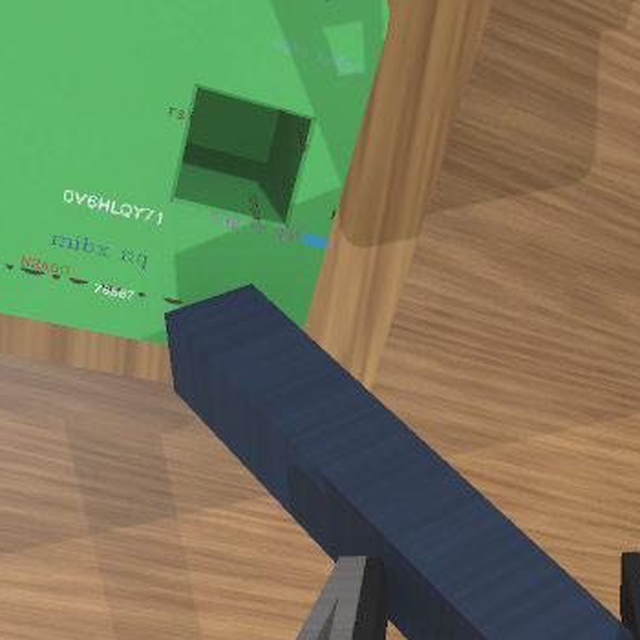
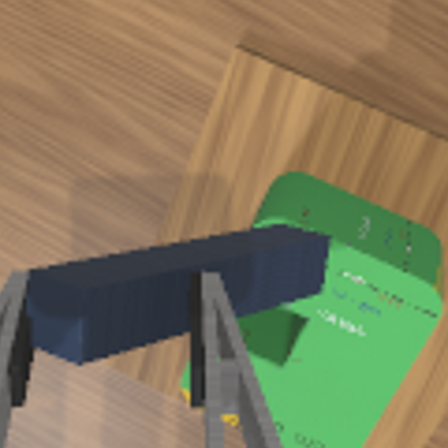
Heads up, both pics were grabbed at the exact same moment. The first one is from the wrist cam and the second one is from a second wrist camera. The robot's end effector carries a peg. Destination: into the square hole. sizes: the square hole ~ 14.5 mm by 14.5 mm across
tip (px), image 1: (211, 336)
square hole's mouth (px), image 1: (243, 159)
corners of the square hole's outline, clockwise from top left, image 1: (197, 88), (312, 120), (284, 225), (174, 198)
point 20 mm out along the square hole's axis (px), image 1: (255, 213)
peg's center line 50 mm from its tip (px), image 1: (438, 560)
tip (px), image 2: (301, 257)
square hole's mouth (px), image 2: (266, 331)
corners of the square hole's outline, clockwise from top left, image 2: (250, 293), (307, 319), (282, 368), (226, 342)
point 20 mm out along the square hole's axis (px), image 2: (252, 373)
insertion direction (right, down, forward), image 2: [0.25, -0.43, 0.86]
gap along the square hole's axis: 5 mm
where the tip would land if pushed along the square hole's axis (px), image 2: (304, 248)
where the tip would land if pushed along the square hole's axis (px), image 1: (209, 321)
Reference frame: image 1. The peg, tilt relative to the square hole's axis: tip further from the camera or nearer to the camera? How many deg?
nearer, 13.2°
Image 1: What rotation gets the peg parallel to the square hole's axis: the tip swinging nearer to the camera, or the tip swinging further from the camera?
further
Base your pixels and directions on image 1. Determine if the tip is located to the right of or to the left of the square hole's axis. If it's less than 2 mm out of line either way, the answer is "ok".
left
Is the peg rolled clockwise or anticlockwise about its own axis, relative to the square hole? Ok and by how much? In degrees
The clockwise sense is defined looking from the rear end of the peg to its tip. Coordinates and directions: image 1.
anticlockwise, 19.8°
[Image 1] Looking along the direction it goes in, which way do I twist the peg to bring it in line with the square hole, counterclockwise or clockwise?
Twist it 19.8° clockwise.
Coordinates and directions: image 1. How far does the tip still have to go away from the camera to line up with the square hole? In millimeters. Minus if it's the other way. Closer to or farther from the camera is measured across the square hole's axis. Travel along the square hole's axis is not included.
-22
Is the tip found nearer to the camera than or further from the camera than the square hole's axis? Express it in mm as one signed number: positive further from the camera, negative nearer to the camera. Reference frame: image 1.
22
